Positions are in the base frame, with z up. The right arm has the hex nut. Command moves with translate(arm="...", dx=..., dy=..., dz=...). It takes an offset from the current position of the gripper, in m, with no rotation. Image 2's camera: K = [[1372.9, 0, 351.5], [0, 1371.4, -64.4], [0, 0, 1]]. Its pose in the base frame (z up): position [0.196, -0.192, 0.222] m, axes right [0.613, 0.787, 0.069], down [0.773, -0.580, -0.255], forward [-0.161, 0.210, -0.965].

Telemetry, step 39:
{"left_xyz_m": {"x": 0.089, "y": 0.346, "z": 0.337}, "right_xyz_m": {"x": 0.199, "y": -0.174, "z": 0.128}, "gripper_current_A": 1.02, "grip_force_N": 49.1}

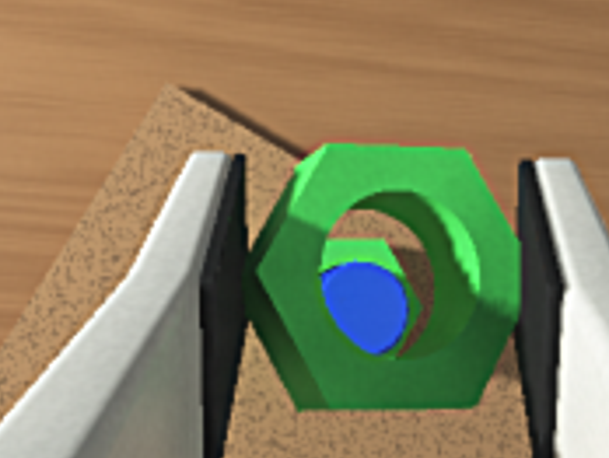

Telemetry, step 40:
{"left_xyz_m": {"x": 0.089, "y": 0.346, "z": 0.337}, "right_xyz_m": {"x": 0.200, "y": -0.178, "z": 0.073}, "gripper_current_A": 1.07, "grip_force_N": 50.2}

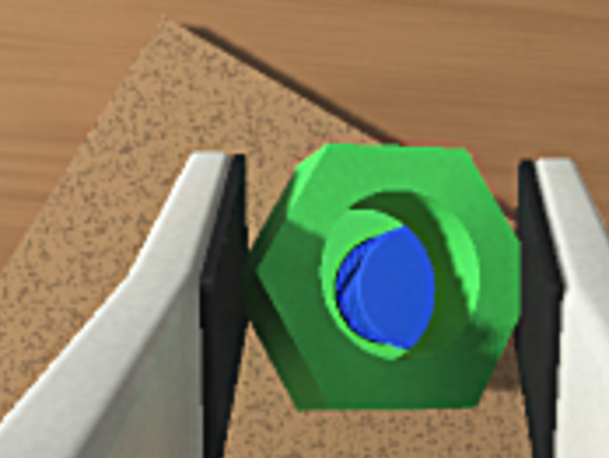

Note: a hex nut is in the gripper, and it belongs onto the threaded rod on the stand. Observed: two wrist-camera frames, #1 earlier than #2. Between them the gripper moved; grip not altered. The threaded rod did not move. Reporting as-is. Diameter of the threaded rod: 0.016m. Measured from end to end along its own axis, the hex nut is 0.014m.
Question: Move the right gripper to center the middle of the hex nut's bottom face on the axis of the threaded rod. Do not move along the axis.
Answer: translate(arm="right", dx=0.005, dy=0.007, dz=0.000)
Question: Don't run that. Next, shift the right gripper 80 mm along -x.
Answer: translate(arm="right", dx=-0.080, dy=0.000, dz=0.000)
